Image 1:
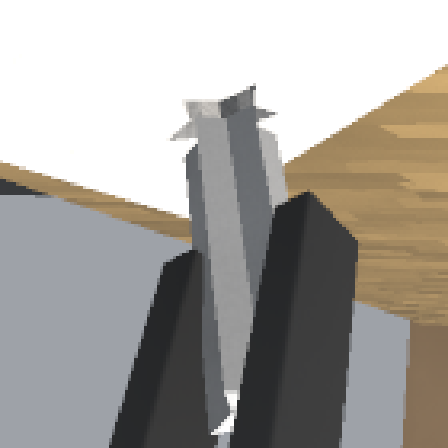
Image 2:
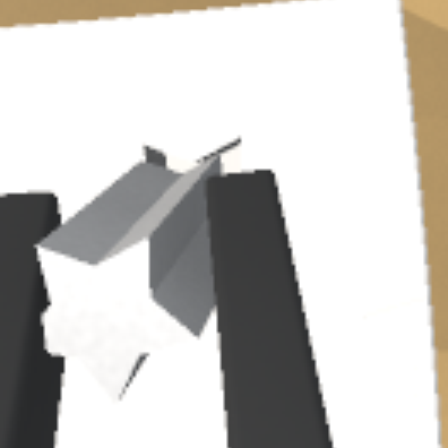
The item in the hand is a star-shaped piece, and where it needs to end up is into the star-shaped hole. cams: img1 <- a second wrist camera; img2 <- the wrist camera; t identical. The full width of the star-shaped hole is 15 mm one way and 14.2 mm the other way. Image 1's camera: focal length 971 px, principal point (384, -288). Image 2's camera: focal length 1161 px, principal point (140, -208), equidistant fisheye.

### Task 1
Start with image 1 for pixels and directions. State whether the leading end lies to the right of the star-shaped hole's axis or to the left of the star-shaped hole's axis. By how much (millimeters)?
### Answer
right, 0.5 mm

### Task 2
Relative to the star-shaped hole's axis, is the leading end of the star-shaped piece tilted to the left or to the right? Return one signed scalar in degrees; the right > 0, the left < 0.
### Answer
1

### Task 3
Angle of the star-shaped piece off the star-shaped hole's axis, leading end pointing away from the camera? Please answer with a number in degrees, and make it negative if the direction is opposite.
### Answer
11

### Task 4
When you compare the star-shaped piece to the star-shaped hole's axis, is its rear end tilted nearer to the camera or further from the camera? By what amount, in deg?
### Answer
nearer, 11 degrees

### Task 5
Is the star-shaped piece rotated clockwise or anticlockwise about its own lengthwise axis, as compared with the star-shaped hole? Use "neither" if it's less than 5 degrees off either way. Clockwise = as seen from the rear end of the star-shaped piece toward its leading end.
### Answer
neither
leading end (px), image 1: (229, 135)
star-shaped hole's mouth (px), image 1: (222, 118)
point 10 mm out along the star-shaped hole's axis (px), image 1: (234, 193)
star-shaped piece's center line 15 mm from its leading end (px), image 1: (244, 245)
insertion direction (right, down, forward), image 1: [-0.28, -0.62, 0.73]
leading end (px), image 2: (188, 210)
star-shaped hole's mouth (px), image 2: (197, 208)
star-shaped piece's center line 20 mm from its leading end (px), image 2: (142, 267)
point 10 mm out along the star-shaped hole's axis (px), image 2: (186, 213)
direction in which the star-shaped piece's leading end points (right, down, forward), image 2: [0.21, 0.13, 0.97]
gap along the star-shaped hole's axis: 2.8 mm
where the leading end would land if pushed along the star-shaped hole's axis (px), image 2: (191, 208)
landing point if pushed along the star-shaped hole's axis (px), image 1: (225, 115)
